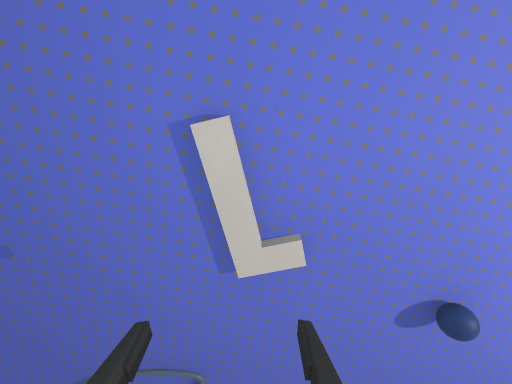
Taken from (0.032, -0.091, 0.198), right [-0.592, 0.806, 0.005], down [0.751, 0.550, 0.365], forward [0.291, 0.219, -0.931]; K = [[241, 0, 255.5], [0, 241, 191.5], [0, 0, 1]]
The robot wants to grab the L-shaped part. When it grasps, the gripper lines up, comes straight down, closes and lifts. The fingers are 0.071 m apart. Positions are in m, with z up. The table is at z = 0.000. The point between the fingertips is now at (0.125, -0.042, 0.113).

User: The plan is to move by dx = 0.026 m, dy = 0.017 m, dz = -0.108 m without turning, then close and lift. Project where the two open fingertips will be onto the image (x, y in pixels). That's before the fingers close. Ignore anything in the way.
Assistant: (200, 249) and (274, 249)

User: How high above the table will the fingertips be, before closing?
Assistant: 0.005 m

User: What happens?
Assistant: A finger hits the L-shaped part on the way in.

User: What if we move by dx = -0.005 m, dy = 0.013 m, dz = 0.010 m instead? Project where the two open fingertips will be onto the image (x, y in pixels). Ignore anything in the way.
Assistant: (173, 354) and (330, 353)

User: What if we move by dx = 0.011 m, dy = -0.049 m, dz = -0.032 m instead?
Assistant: (88, 253) and (211, 253)

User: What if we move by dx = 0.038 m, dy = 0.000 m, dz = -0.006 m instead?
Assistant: (123, 358) and (251, 357)

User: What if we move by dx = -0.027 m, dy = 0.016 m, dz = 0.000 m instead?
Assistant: (209, 308) and (360, 307)

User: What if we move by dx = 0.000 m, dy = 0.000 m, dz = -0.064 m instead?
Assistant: (186, 250) and (283, 249)

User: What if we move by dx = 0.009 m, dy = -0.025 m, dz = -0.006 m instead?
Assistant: (102, 305) and (244, 304)
